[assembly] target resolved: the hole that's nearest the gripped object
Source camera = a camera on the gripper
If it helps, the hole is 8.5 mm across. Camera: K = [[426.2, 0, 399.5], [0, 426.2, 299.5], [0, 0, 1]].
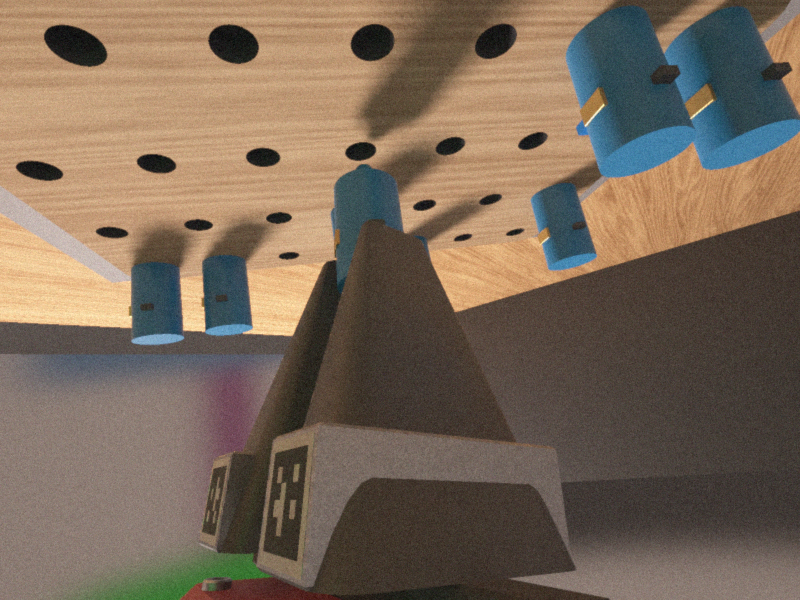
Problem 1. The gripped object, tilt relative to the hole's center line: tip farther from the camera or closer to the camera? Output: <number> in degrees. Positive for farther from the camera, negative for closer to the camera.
10

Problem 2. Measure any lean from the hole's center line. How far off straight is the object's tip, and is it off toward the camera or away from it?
10°, away from the camera

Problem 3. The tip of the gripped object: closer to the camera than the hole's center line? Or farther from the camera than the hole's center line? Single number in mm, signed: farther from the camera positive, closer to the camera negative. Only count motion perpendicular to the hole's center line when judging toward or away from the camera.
0.0

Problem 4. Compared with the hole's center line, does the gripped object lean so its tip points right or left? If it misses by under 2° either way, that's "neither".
Right

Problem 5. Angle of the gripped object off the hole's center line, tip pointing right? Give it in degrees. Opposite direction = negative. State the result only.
4

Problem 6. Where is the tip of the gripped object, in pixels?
(363, 169)

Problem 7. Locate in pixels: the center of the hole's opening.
(360, 151)

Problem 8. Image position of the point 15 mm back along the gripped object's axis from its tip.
(368, 216)

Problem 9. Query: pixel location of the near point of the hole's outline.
(359, 142)

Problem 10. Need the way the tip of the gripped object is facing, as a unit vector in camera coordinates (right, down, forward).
[-0.10, -0.91, 0.40]

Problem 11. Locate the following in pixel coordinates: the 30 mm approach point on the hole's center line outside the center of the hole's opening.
(378, 255)

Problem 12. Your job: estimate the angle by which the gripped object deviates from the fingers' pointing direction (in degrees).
7°

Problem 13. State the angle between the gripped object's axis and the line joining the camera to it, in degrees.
49°

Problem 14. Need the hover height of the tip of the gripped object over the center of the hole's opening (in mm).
5.4 mm

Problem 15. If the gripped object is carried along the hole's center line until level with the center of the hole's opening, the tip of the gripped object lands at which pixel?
(360, 151)
